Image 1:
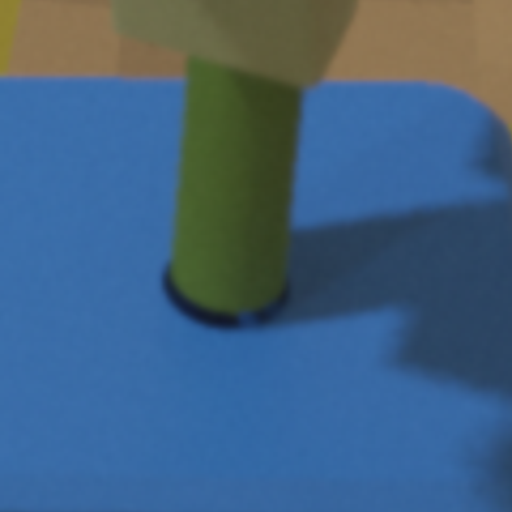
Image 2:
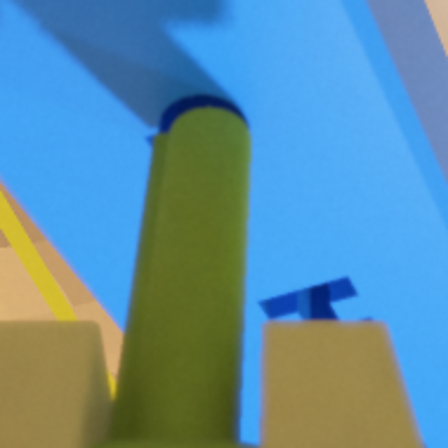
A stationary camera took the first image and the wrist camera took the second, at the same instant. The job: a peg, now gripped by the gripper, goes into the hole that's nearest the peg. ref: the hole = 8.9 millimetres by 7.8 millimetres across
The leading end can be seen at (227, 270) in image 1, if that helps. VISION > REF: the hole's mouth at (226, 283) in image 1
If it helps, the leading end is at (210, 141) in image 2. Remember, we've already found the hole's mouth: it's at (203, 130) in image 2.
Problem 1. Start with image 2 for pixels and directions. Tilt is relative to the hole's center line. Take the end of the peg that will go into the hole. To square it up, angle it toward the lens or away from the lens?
Toward the lens
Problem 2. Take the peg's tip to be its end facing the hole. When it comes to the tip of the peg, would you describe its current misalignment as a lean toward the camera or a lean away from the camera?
Away
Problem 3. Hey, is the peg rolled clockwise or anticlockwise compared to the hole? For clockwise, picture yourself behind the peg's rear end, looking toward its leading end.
clockwise
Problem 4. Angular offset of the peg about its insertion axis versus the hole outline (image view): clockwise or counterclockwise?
clockwise
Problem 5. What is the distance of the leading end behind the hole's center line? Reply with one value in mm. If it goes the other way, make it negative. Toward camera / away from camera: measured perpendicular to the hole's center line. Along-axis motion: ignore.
-0.3
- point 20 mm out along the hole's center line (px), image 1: (236, 22)
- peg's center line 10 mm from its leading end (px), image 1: (239, 142)
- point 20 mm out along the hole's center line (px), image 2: (189, 311)
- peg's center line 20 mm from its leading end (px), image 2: (194, 321)
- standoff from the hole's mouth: 1.7 mm
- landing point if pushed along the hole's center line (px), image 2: (211, 127)
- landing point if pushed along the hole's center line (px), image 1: (226, 292)
